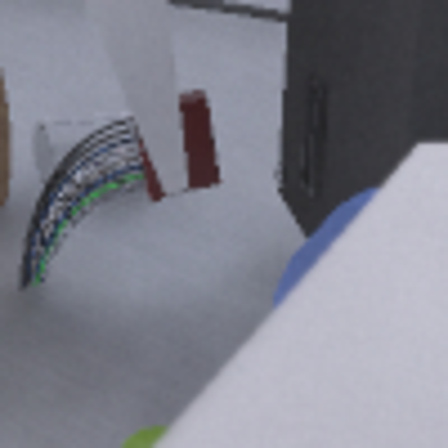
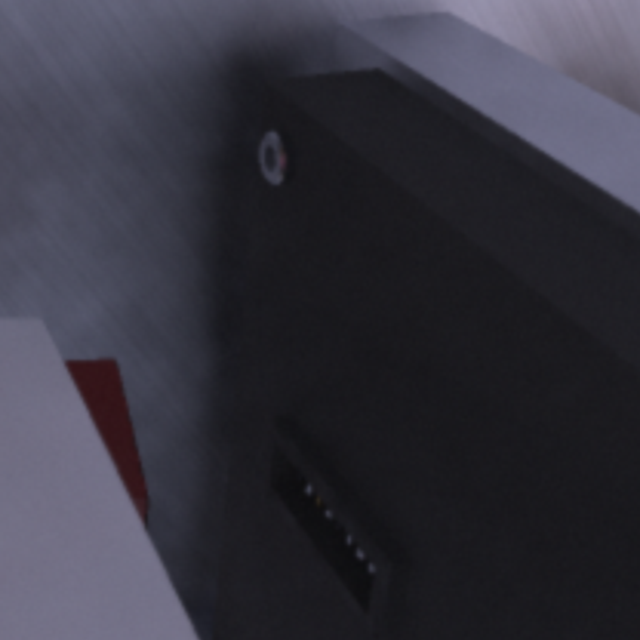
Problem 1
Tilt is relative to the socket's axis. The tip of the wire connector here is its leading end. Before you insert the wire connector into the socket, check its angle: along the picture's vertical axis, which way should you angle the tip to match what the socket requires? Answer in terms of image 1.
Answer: Down

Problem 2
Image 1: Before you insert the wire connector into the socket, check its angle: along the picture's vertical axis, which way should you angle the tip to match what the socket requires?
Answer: Down

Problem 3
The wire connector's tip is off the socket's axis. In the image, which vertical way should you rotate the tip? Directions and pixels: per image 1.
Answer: Down

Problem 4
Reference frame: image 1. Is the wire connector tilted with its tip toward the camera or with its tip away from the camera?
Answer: It's tilted 3° with its tip toward the camera.

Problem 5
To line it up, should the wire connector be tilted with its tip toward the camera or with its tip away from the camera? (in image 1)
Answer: Tilt it 3° with its tip away from the camera.

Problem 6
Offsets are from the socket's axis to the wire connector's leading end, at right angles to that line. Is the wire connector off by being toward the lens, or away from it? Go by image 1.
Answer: Away from the lens, 10.1 mm.

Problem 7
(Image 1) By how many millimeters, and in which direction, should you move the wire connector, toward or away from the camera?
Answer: 10.1 mm toward the camera
